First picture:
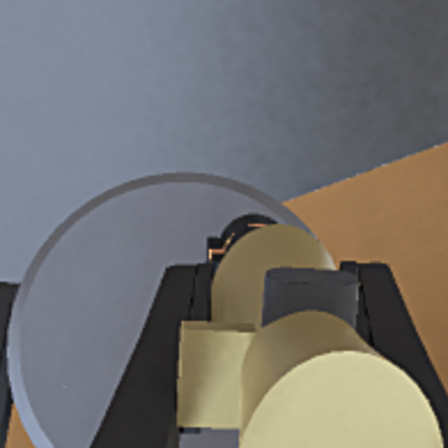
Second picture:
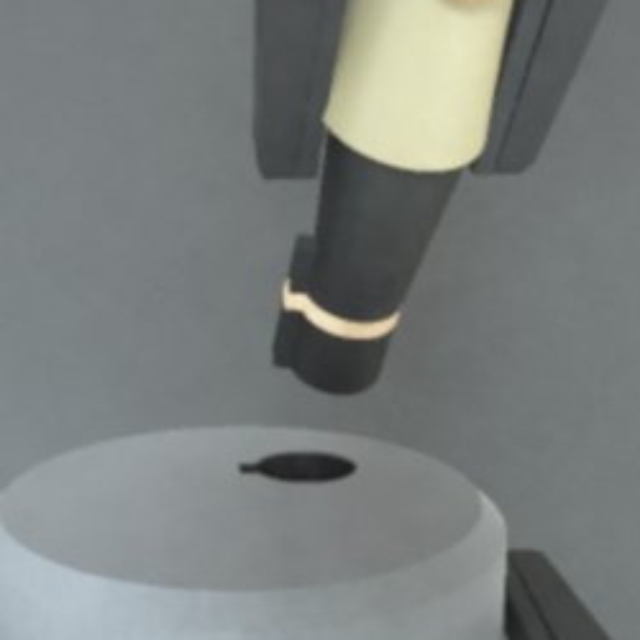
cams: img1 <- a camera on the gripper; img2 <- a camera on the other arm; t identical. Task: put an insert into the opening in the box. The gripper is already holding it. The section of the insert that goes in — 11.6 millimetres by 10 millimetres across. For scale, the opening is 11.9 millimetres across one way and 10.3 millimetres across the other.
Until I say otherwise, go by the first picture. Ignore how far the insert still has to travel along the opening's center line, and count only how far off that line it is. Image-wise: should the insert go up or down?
Down
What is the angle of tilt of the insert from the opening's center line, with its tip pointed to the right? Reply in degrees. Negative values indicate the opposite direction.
-6.1
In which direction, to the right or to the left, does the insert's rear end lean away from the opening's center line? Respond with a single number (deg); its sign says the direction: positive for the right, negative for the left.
6.1
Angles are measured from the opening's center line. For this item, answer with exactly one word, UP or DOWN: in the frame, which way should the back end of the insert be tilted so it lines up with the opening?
UP
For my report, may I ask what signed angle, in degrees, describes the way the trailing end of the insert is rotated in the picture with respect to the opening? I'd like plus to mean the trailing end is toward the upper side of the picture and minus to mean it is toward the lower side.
-27.3°
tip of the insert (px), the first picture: (253, 247)
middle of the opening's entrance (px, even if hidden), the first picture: (231, 285)
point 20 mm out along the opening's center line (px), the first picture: (224, 252)
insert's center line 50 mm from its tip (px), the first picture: (298, 370)
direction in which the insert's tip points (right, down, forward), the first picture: [-0.07, -0.12, 0.99]
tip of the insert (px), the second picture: (332, 365)
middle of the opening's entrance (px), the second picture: (305, 466)
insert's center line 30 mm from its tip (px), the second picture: (401, 110)
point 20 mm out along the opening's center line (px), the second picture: (306, 278)
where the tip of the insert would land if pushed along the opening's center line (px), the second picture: (331, 455)
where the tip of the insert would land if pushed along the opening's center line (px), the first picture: (254, 264)
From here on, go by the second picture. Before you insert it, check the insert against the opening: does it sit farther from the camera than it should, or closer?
Farther
